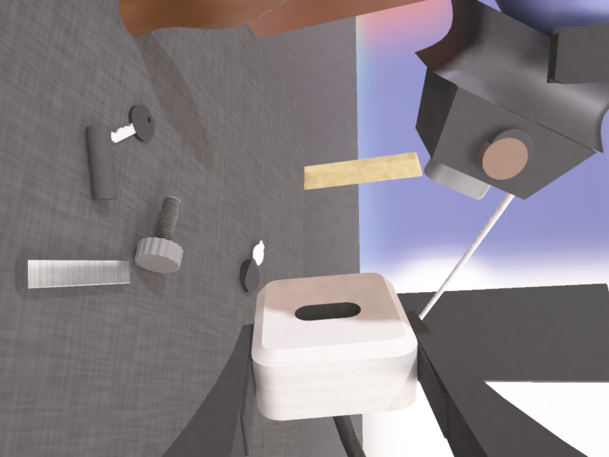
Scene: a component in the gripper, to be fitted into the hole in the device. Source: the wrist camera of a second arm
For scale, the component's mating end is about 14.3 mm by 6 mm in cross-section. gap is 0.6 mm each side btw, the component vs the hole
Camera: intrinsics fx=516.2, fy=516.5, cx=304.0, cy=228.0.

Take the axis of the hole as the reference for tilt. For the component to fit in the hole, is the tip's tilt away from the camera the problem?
Yes
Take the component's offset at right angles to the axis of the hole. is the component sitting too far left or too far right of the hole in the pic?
too far right
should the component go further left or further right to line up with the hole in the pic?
further left
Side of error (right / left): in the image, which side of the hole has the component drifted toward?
Right
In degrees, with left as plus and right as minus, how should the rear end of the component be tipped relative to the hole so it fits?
+29°
